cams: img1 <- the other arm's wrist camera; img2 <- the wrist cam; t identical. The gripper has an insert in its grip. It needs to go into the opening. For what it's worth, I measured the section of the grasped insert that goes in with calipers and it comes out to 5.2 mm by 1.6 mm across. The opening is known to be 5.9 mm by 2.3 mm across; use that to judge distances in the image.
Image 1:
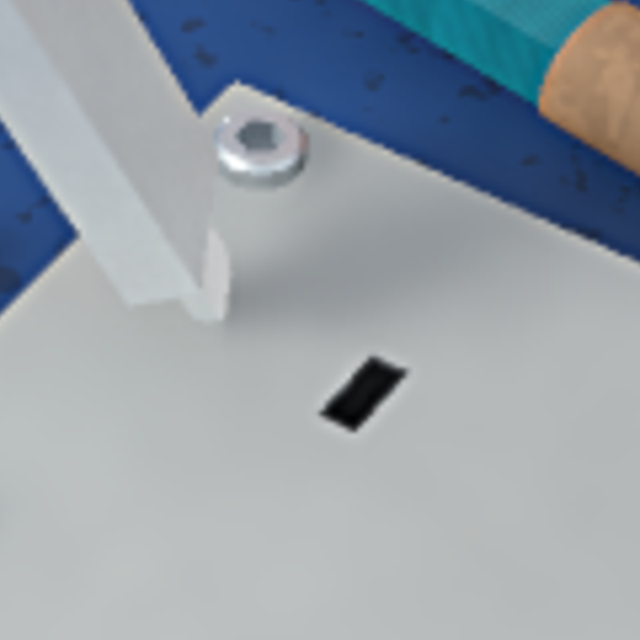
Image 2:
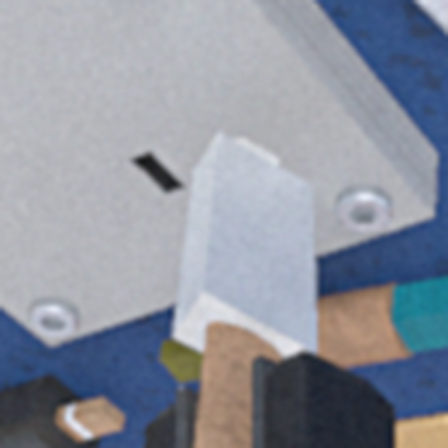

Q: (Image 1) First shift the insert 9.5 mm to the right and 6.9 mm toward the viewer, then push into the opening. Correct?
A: Not yet. Swing the insert's back end 25 deg to the right and 8 deg away from the viewer, pivoting on its tip. Twist it 26 deg clockwise, as seen from its back end. Then make that move, and push it straight in.

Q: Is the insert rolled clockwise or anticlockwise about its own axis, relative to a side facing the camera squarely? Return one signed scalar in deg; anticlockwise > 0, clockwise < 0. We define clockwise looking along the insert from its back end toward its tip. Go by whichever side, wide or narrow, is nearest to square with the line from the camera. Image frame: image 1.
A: -31
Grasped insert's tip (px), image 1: (219, 297)
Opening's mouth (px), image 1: (363, 393)
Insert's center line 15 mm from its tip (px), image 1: (122, 148)
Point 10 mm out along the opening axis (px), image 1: (376, 275)
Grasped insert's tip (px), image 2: (254, 150)
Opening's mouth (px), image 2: (158, 173)
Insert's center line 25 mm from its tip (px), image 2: (249, 259)
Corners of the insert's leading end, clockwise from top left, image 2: (241, 136), (272, 154), (266, 163), (235, 145)
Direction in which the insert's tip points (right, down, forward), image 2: [0.01, -0.52, 0.86]
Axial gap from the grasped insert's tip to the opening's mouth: 0.7 mm
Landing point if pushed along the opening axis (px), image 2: (254, 145)
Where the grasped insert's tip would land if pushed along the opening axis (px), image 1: (218, 305)
